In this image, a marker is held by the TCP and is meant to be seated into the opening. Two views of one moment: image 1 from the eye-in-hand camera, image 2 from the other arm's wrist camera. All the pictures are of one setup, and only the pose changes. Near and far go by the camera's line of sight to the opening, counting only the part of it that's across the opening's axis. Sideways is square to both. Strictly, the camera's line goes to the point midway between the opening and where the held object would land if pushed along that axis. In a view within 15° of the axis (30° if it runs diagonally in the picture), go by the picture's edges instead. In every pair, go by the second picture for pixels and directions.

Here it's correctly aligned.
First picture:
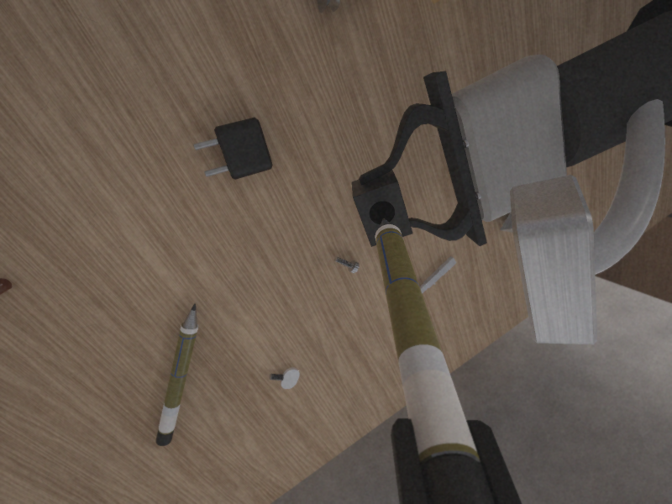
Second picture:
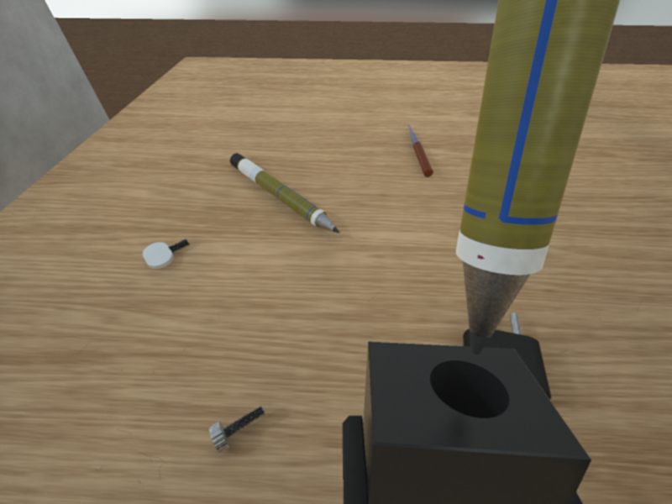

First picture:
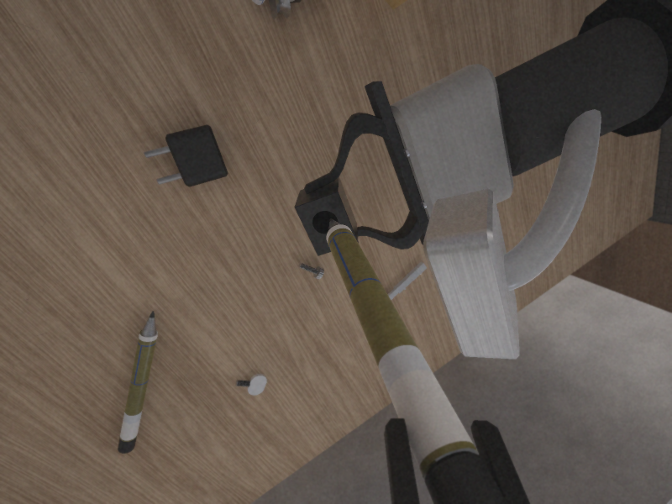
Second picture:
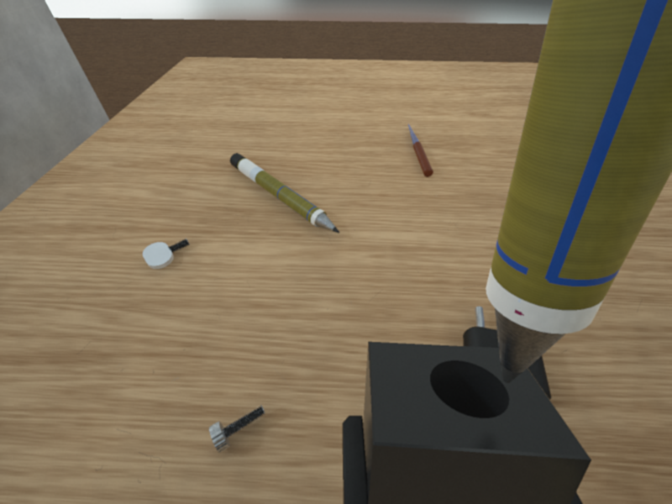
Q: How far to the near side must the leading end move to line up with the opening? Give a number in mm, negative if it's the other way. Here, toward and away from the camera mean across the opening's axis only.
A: -2.8

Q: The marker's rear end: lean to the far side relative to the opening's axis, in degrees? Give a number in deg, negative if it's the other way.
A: -14
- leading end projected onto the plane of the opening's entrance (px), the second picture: (498, 409)
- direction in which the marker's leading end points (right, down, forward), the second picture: [0.10, 0.82, 0.57]

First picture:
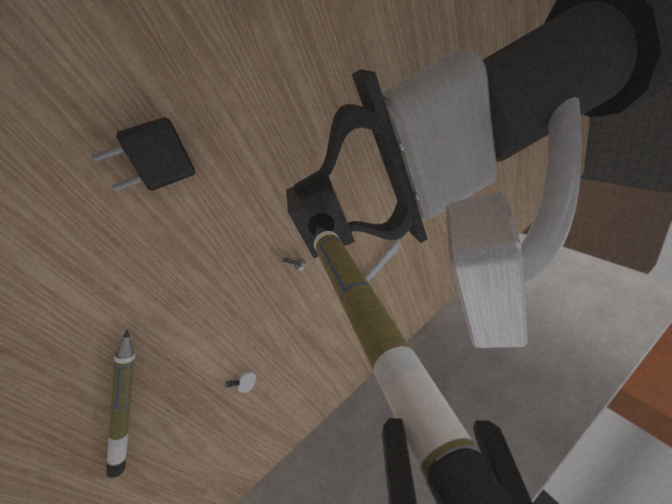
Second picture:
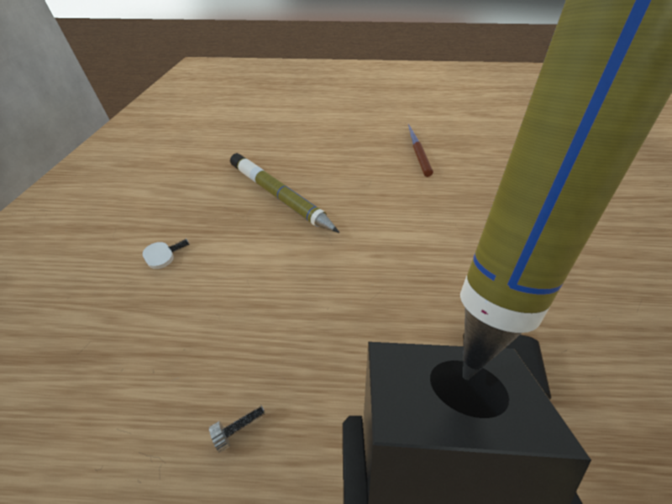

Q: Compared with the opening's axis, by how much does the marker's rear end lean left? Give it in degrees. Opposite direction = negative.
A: -8

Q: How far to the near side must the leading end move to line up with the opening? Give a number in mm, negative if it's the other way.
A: 2.1

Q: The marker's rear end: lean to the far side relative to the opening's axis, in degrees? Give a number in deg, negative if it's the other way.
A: -6
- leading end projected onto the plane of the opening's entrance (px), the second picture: (465, 378)
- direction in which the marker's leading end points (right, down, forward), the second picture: [-0.07, 0.85, 0.52]

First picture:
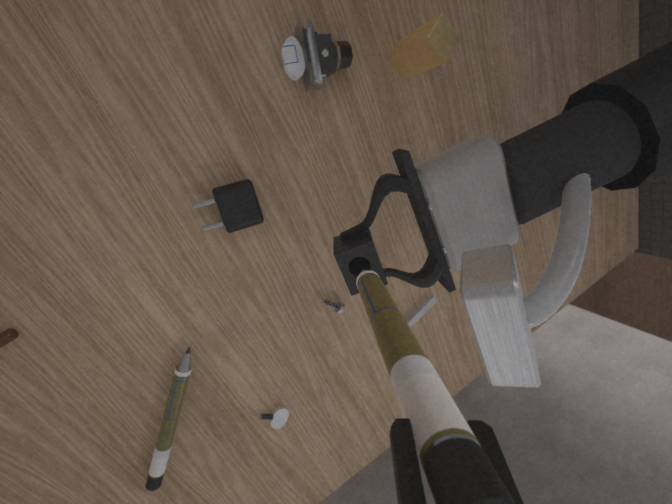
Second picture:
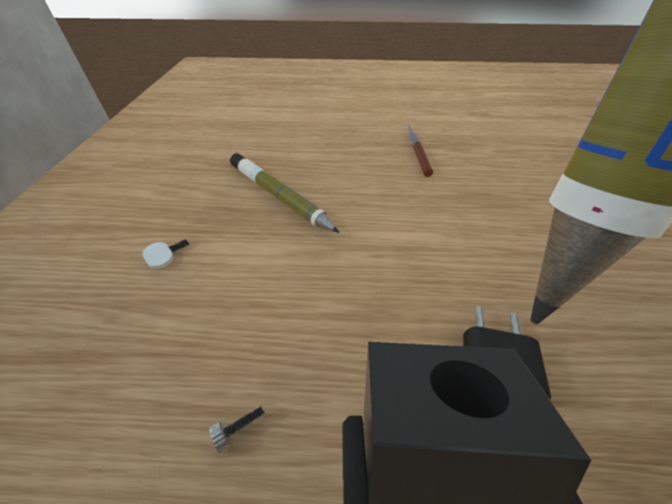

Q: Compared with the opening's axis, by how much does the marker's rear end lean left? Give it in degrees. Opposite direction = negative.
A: -11

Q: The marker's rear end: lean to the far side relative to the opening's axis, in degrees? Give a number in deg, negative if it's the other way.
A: -2
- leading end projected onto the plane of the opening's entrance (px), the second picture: (510, 400)
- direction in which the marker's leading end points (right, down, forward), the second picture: [-0.15, 0.85, 0.50]
